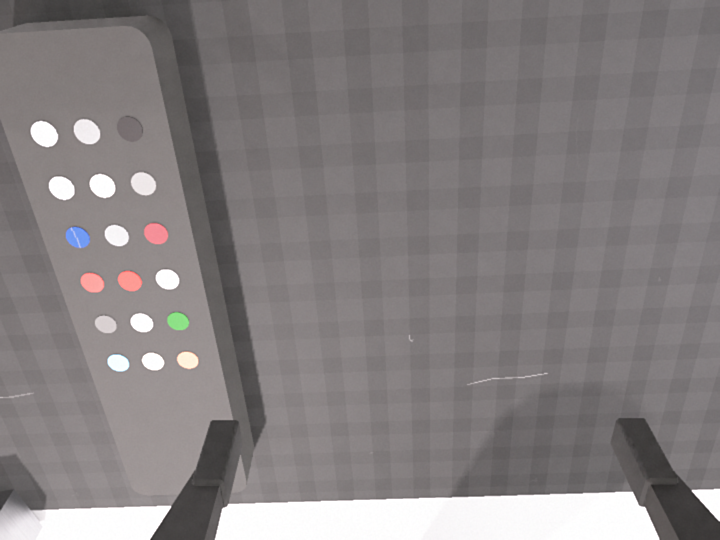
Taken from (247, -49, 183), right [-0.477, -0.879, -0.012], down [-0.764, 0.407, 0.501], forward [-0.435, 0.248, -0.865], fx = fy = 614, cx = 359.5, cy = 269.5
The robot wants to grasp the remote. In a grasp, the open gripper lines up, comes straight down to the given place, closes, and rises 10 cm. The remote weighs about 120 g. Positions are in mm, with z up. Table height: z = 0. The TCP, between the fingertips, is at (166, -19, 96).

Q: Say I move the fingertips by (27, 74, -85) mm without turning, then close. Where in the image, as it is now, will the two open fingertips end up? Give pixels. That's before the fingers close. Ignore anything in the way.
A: (52, 264) and (270, 262)

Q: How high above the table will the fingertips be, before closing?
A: 11 mm

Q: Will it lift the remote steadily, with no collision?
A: Yes

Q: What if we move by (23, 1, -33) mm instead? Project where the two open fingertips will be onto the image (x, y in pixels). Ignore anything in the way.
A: (207, 259) and (527, 256)

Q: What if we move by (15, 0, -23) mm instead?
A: (221, 310) and (554, 307)

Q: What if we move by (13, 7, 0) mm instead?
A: (172, 398) and (555, 396)

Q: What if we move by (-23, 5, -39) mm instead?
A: (299, 386) and (567, 385)
